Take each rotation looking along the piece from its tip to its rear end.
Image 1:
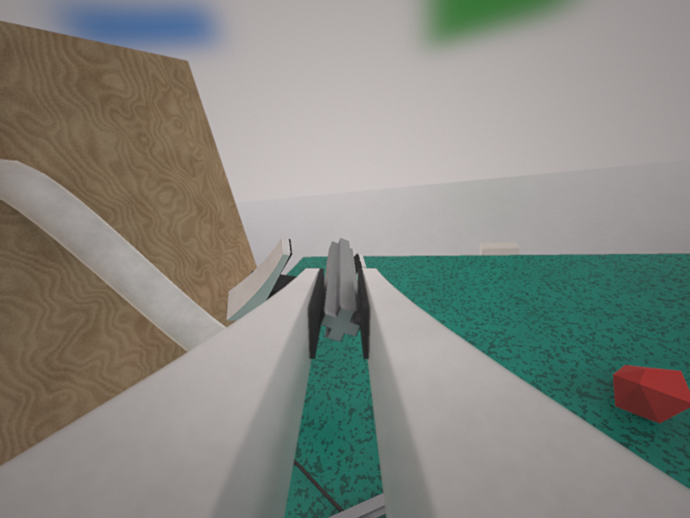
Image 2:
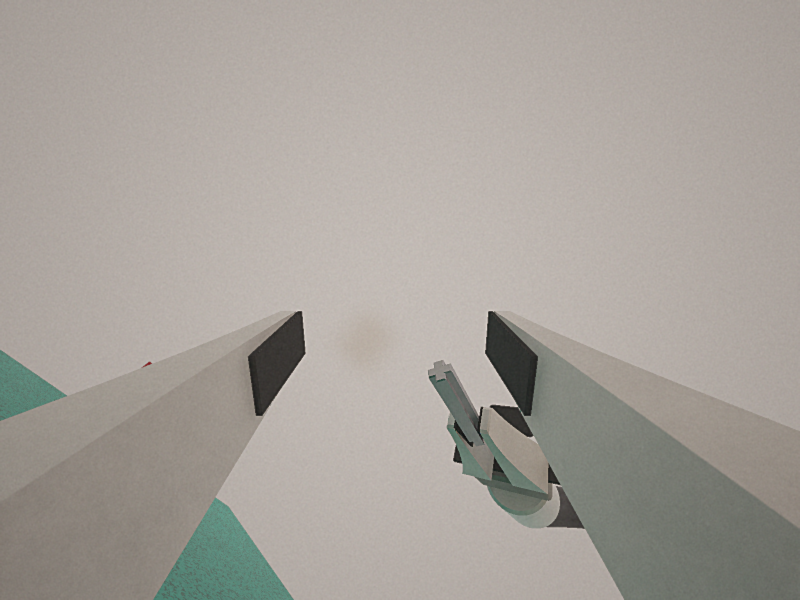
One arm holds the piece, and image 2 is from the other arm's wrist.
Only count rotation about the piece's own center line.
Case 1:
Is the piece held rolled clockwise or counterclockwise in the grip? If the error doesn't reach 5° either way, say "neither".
counterclockwise
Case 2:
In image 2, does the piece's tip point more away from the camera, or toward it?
toward
